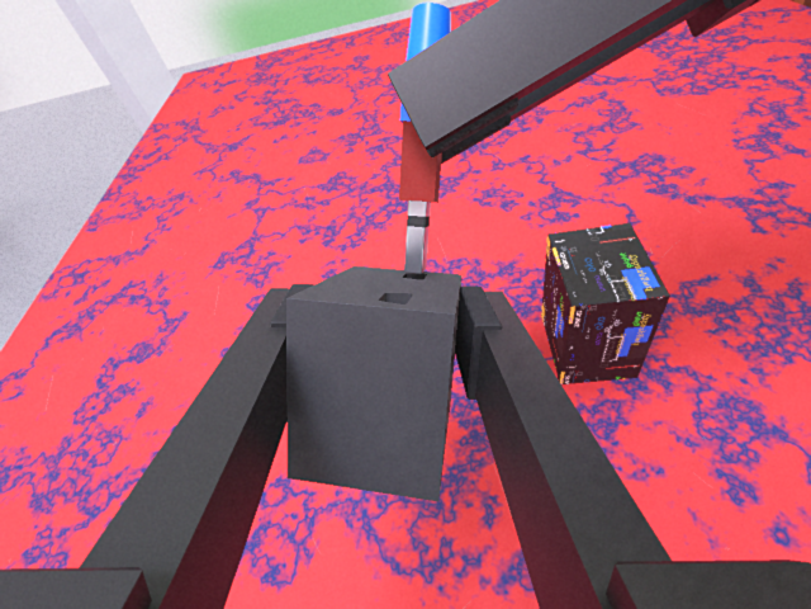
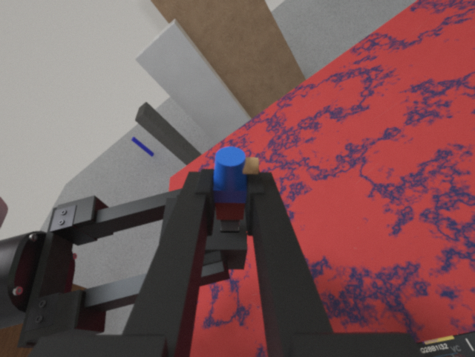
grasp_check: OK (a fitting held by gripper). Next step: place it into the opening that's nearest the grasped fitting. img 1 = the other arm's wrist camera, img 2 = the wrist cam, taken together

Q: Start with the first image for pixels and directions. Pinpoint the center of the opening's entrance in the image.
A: (414, 276)

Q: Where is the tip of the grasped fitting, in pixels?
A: (415, 270)

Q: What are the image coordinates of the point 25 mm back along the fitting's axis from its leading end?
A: (420, 184)

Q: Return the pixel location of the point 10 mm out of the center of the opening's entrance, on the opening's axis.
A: (416, 242)

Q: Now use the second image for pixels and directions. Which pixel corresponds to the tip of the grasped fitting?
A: (229, 226)

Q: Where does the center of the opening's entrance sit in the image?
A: (229, 227)

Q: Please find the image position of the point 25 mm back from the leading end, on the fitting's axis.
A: (230, 207)

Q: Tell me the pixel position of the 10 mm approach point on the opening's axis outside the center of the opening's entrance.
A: (229, 221)

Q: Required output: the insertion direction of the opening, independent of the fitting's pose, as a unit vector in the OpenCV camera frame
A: [-0.03, 0.57, 0.82]

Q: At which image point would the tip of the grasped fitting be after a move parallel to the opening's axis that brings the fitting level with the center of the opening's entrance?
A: (229, 227)

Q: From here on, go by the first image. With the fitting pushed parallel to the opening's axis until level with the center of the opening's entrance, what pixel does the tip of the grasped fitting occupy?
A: (414, 276)
